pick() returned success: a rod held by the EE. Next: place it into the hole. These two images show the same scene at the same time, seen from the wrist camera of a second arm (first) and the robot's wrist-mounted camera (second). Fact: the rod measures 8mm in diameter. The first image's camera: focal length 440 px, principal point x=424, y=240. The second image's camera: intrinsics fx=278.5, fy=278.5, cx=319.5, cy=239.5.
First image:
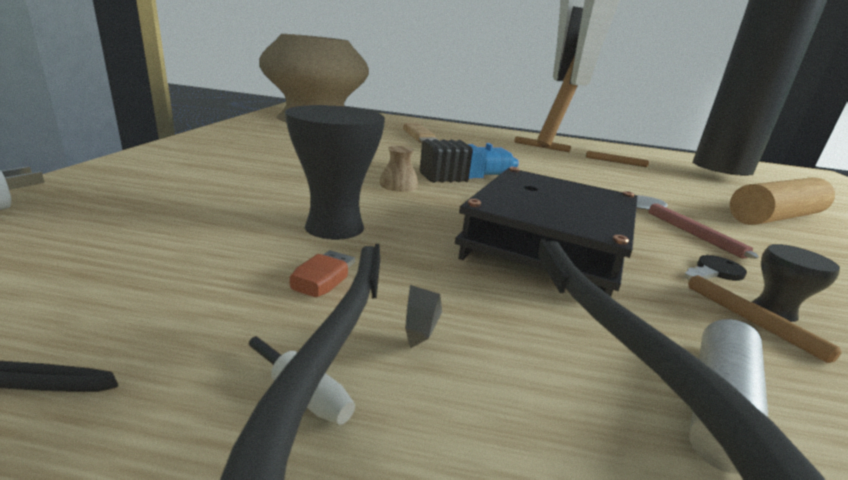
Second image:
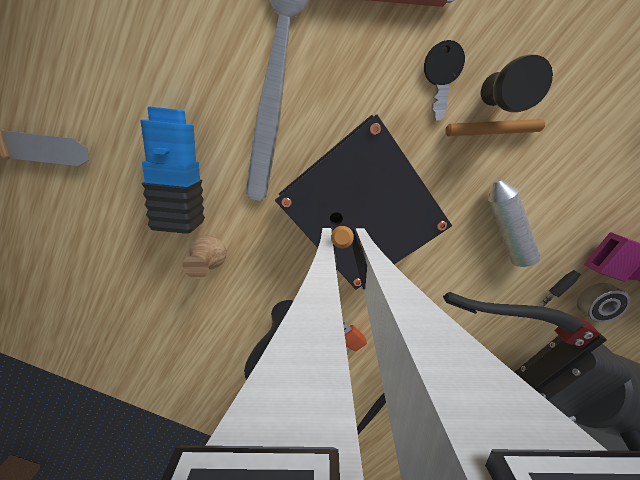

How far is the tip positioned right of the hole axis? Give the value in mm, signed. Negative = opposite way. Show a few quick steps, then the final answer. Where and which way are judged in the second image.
Tip at x=346, y=237, hole at x=336, y=218
Gap along the axis ≈ 25.9 mm
Pushed straight in, it lands at x=343, y=222
Its miss has a component of 6.1 px right
Scale that way ≈ 1.53 px/mm
Offset = 6.1 / 1.53 = 4.0 mm
=> 4.0
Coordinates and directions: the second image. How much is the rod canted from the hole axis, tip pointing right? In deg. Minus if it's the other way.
2
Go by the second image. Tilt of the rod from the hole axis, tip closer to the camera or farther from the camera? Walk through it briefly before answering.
Tip at x=346, y=237
50 mm back along its center line: x=343, y=237
If it were straight, that would be at x=356, y=285
The difference has a component of 44.3 px closer to the camera
At about 2.21 px/mm, that's 44.3 / 2.21 = 20.0 mm
Its tail end leans asin(20.0 / 50) = 24° that way, so its tip points farther from the camera
=> Farther
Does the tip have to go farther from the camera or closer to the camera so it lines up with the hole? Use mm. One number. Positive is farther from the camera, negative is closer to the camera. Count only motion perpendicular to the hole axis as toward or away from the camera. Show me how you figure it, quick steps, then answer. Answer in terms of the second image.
The second image: tip at x=346, y=237, hole at x=336, y=218
The first image: tip at x=542, y=145, hole at x=530, y=188
Let g be the gap along the axis, d the offset away from the second image's camera, and s the offset to the right in the second image
s ≈ 4.0 mm
In the second image it looks 11.4 mm out along the axis: 0.33 g + 0.94 d - 0.03 s = 11.4
In the first image it looks 23.4 mm out along the axis: 0.96 g - 0.23 d - 0.18 s = 23.4
Solving: g = 25.9 mm, d = 3.2 mm
=> -3.2
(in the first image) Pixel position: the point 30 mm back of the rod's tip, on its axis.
x=566, y=91
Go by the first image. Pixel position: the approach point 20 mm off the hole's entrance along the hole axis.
x=538, y=153
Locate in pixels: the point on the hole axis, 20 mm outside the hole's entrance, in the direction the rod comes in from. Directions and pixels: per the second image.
x=337, y=229
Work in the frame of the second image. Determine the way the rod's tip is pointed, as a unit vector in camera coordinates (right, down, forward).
[0.12, -0.01, 0.99]
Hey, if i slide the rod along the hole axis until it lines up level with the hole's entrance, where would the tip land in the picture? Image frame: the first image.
x=532, y=191
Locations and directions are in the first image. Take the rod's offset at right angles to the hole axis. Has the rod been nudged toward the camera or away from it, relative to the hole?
Toward it
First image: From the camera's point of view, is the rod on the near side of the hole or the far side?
The near side.
